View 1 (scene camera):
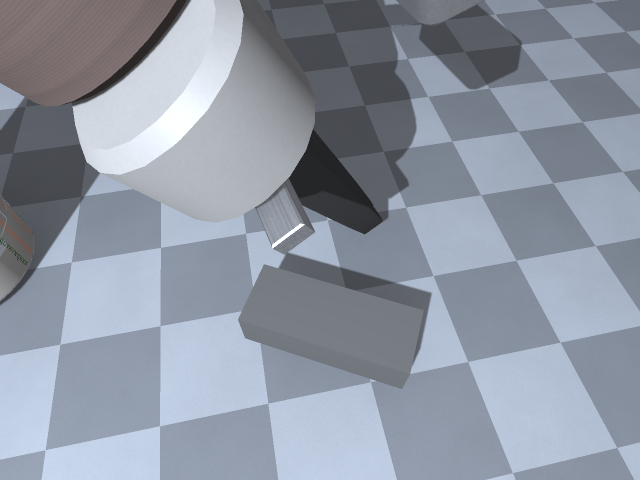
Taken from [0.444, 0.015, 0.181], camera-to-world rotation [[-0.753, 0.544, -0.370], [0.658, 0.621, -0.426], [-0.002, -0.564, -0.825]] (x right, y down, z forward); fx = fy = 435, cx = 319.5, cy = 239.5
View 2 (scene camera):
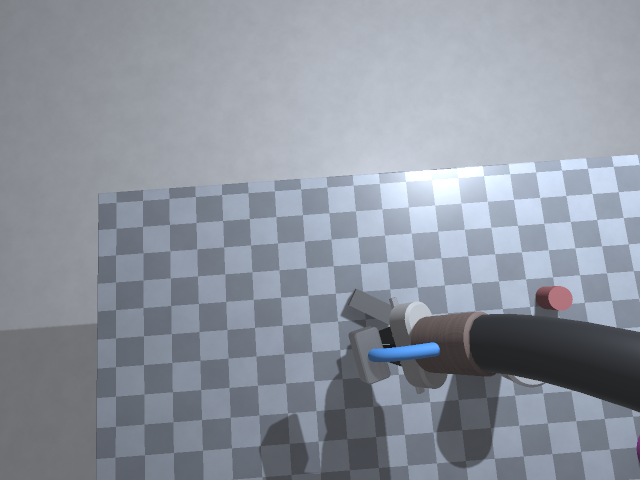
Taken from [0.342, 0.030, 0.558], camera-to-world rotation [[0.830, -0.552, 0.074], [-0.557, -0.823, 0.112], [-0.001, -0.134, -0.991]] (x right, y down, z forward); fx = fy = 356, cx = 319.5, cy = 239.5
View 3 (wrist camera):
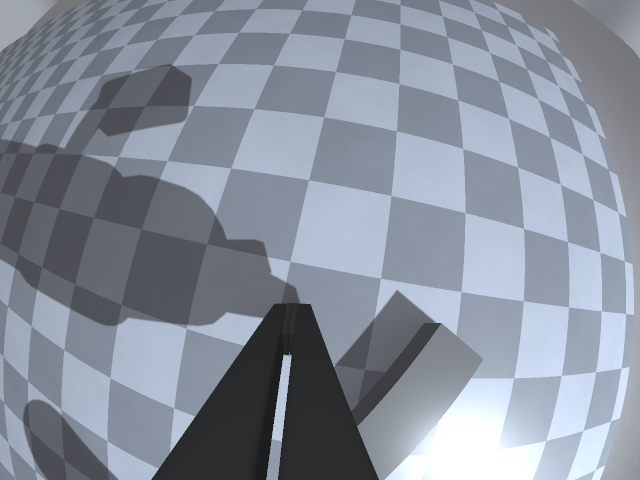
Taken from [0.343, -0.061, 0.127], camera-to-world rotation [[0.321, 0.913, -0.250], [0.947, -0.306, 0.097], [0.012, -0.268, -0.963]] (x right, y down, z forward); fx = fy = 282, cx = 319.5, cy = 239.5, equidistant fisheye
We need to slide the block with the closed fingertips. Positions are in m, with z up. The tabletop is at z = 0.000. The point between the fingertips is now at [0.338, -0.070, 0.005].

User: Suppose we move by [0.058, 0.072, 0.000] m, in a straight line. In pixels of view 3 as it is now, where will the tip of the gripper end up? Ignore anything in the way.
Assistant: [477, 371]

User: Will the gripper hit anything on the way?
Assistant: Yes.

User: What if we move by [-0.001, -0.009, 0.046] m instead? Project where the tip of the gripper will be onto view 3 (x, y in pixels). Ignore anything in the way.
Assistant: [245, 316]

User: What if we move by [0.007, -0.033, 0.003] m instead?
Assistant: [226, 351]
